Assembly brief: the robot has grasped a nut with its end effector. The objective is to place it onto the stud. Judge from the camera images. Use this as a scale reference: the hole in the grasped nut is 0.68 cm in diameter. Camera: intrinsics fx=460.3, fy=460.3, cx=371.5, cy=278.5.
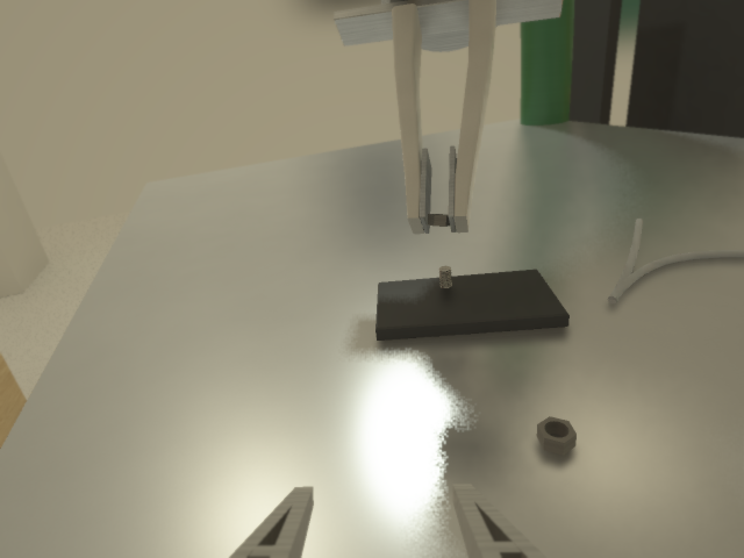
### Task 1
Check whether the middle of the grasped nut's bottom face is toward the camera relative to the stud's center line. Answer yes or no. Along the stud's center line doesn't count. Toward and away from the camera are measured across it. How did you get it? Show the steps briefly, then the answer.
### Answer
Lower end at [438, 225], stud at [445, 268]
Gap along the axis ≈ 20.5 mm
Pushed straight on, it lands at [440, 265]
Its miss has a component of 3.3 px away from the camera
Scale that way ≈ 0.84 px/mm
Offset = 3.3 / 0.84 = 3.9 mm
=> no
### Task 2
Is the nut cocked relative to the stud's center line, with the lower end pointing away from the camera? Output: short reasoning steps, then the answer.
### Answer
If it were straight, the nut would be seen about 71° from end-on
It's seen about 85° from end-on
Its tail end leans 85 - 71 = 14° away from the camera, so its lower end points toward the camera
=> no
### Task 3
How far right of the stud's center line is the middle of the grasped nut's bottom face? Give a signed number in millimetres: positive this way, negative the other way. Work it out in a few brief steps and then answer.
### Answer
Lower end at [438, 225], stud at [445, 268]
Gap along the axis ≈ 20.5 mm
Pushed straight on, it lands at [440, 265]
Its miss has a component of 4.1 px left
Scale that way ≈ 2.08 px/mm
Offset = 4.1 / 2.08 = 2.0 mm
=> -2.0
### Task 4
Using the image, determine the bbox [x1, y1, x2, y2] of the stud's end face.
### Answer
[439, 265, 451, 270]
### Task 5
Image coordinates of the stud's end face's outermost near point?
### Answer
[445, 270]
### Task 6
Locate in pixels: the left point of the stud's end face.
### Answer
[439, 268]
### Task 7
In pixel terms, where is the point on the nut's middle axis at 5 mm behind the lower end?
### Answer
[439, 214]
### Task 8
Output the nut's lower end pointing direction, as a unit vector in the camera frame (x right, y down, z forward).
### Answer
[-0.05, 0.98, 0.21]
